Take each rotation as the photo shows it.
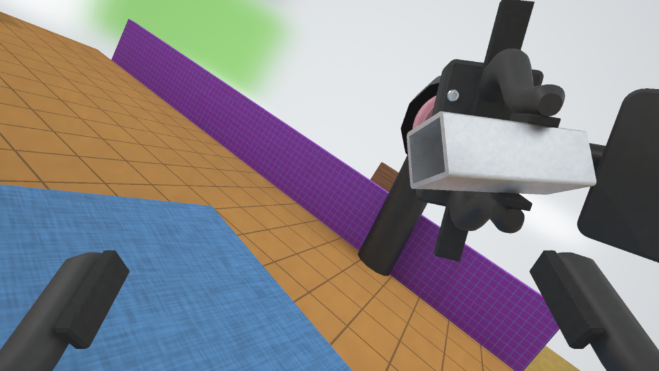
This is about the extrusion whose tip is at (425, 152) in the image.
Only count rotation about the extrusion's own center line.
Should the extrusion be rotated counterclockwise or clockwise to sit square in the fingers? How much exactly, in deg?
clockwise, 29 degrees

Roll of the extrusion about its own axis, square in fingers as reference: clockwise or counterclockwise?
counterclockwise
